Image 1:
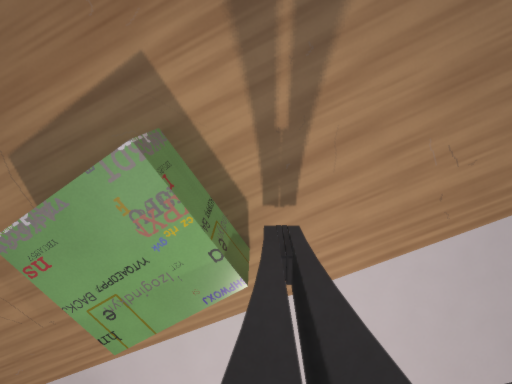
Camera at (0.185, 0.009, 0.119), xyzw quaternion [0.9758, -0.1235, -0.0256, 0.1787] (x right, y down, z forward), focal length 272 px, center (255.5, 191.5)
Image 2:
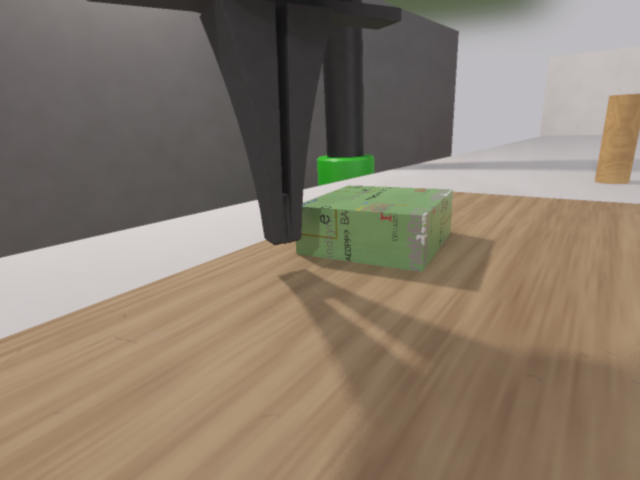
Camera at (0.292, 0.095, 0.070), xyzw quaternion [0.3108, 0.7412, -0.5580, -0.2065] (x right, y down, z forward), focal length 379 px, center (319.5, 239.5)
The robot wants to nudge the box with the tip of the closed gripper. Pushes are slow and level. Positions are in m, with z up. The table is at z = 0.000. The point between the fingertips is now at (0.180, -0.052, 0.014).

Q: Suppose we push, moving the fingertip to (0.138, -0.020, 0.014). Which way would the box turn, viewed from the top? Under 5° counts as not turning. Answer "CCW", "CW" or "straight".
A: CCW

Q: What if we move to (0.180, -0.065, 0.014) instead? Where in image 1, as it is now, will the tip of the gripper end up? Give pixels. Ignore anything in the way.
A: (288, 260)
